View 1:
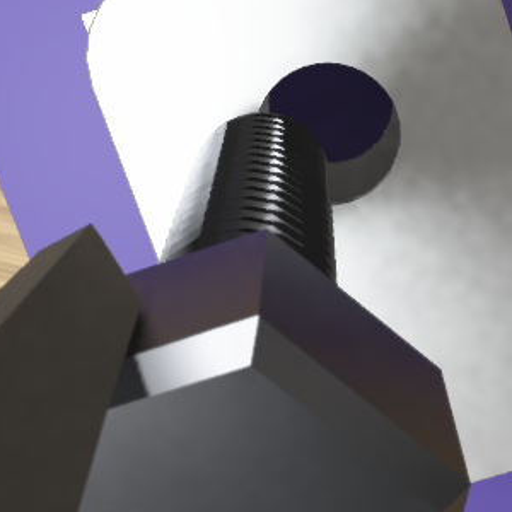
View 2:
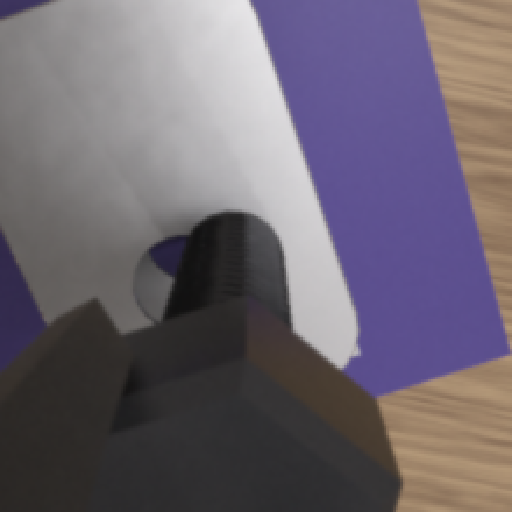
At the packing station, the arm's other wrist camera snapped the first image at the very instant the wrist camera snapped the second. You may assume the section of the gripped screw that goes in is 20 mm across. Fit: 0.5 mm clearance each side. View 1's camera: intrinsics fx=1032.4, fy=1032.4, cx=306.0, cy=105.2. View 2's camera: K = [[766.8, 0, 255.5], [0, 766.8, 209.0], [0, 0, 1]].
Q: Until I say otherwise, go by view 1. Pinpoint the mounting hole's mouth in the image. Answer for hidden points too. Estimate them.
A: [327, 134]
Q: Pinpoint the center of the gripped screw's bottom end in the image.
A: [261, 175]
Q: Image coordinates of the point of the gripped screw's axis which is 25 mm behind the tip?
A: [253, 239]
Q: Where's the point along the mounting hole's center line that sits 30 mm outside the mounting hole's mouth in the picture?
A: [322, 188]
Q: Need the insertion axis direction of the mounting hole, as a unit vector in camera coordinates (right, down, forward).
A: [0.04, -0.17, 0.98]
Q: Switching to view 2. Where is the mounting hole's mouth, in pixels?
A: [186, 285]
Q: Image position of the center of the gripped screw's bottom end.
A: [234, 257]
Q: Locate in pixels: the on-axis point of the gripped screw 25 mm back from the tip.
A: [229, 304]
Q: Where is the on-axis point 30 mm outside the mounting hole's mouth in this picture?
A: [177, 360]
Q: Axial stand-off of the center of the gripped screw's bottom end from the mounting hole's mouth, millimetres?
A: 0.9 mm
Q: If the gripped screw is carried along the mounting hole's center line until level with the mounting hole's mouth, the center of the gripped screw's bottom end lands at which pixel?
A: [233, 256]
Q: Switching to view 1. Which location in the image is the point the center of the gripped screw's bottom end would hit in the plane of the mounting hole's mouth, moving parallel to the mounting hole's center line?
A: [262, 174]
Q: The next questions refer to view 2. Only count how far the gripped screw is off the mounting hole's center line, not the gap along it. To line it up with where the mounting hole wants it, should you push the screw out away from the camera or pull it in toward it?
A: Push out
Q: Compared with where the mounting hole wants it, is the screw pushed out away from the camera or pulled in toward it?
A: Pulled in
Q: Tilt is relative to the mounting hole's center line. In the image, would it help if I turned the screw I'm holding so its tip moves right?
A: No
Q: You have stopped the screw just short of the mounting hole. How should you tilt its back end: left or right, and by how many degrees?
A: Right, 2°
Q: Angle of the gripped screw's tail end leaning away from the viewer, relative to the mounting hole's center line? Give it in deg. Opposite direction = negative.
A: -4
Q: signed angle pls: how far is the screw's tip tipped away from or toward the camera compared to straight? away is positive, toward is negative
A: +4°
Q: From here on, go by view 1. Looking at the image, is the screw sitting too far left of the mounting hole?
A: Yes
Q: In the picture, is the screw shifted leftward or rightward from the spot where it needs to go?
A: It's shifted leftward.
